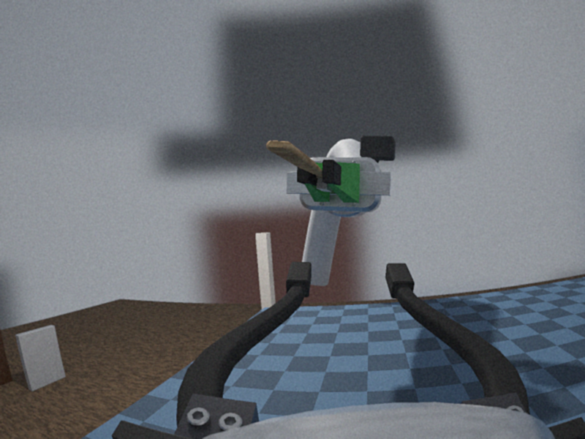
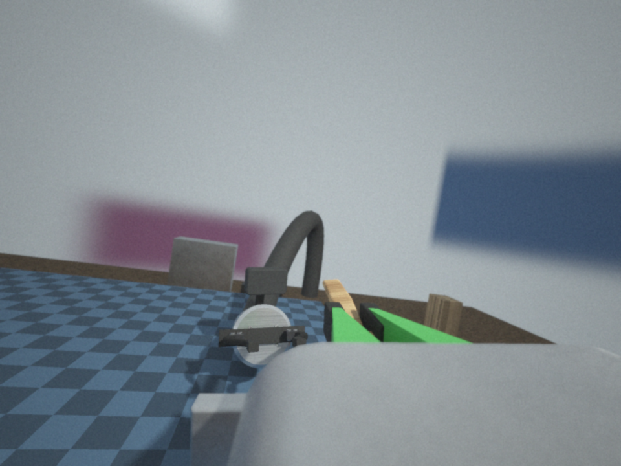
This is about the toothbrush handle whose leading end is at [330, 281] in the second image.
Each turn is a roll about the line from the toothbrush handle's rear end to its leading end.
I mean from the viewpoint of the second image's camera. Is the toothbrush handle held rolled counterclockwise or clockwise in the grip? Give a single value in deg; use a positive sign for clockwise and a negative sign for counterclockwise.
-6
